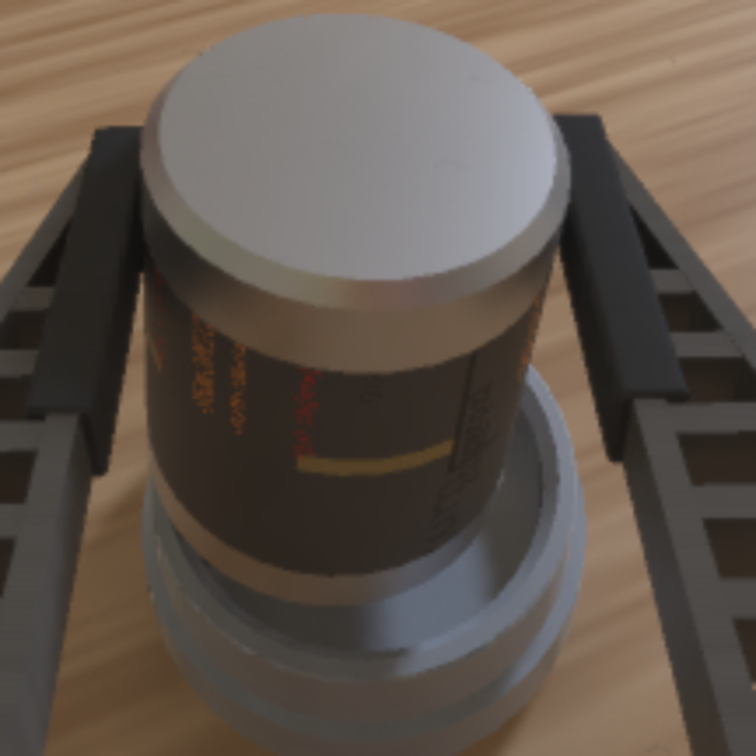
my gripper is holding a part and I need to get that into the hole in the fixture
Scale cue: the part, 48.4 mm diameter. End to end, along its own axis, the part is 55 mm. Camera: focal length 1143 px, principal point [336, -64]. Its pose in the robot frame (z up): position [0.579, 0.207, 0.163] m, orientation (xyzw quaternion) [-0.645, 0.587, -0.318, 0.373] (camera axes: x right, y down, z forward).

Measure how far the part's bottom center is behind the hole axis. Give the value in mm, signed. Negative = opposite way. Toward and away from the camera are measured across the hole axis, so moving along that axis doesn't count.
0
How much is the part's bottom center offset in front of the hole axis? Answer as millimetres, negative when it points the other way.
0
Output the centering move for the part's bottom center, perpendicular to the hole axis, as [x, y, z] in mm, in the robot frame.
[0.9, -4.8, 0.0]
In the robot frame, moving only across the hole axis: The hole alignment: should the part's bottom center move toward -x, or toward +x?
+x
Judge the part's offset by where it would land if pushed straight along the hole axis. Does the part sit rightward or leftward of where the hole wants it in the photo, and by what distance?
Leftward, 5 mm
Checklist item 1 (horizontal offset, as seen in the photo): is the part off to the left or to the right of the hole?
Left
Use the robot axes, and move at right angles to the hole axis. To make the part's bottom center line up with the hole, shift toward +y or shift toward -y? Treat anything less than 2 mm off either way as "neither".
-y
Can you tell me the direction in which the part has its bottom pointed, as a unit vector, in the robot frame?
[-0.01, 0.10, -1.00]
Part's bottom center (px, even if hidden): [325, 435]
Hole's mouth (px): [361, 453]
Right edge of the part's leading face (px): [484, 438]
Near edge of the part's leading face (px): [329, 598]
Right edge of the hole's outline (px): [541, 446]
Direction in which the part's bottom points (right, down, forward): [-0.07, 0.85, 0.52]
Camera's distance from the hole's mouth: 17.6 cm
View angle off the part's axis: 35 deg
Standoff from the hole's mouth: 5 mm
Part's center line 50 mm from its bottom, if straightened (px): [311, 161]
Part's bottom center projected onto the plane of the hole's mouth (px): [326, 457]
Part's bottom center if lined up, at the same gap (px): [360, 431]
